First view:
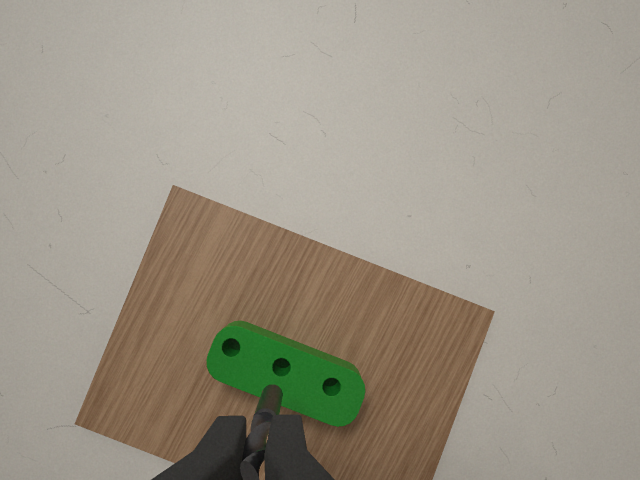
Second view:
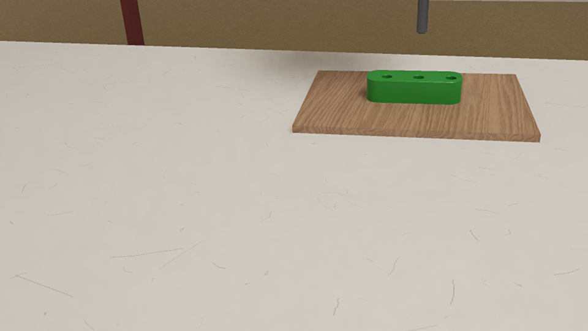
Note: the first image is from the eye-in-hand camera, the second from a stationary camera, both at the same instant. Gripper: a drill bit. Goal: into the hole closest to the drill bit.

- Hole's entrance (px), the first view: (281, 367)
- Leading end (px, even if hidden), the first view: (272, 394)
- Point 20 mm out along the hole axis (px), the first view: (278, 377)
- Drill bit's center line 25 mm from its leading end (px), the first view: (267, 413)
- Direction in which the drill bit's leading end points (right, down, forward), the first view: [-0.02, 0.04, 1.00]
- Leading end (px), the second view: (421, 32)
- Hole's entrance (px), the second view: (418, 77)
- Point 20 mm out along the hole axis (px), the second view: (419, 55)
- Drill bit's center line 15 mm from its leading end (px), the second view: (422, 15)
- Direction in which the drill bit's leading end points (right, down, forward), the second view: [0.04, 0.89, 0.46]
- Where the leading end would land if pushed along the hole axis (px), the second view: (419, 76)
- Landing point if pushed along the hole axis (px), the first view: (278, 372)
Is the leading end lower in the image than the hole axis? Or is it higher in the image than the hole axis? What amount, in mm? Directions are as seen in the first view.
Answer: 2.4 mm lower
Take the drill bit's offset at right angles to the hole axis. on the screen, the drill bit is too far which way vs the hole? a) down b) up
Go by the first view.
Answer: a
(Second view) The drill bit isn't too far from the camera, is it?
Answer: Yes, it is.
